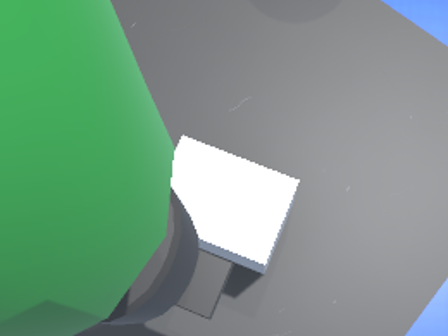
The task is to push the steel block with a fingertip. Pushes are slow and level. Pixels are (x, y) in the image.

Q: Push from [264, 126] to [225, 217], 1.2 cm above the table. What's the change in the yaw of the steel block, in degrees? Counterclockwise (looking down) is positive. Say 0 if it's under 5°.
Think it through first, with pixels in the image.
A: In the image, it goes mostly down.
The center of mass is at [225, 209]. Projected to the push's height, it's at [227, 213].
The push's line passes through the center of mass.
Pushing down, through the center of mass, slides it with almost no turn.
Answer: 0
